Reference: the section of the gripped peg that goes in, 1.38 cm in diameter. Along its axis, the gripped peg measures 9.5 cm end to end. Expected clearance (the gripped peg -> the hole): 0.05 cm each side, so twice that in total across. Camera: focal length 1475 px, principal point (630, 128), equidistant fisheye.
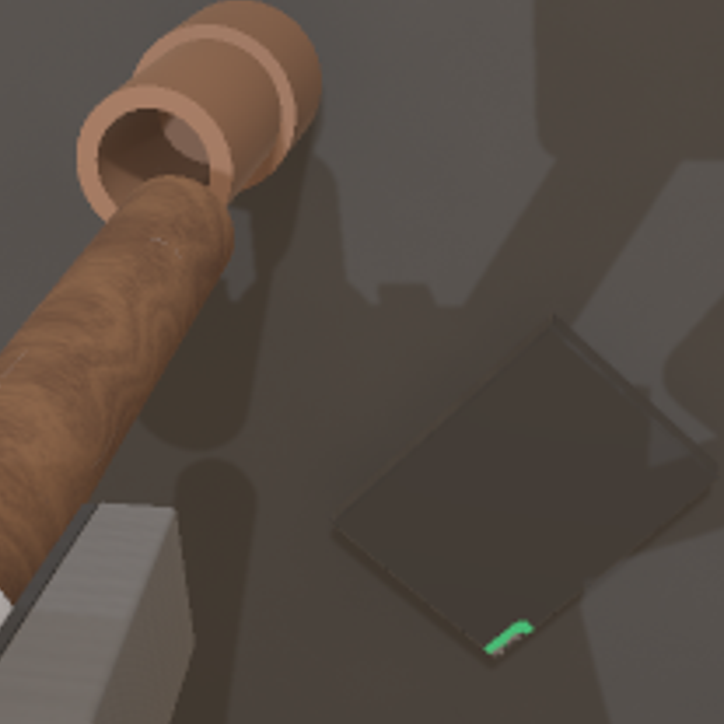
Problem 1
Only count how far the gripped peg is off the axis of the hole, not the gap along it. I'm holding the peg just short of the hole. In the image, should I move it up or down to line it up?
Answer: up
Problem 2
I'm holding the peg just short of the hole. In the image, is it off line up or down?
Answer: down
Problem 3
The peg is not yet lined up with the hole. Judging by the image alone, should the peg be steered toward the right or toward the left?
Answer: Toward the left
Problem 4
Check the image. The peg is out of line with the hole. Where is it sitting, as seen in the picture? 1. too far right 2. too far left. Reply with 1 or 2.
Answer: 1
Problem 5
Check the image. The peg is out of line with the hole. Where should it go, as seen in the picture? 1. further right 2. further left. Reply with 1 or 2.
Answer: 2
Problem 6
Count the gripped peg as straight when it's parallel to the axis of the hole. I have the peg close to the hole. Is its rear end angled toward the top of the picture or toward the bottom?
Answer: Bottom
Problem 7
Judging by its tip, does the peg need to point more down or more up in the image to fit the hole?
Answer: down
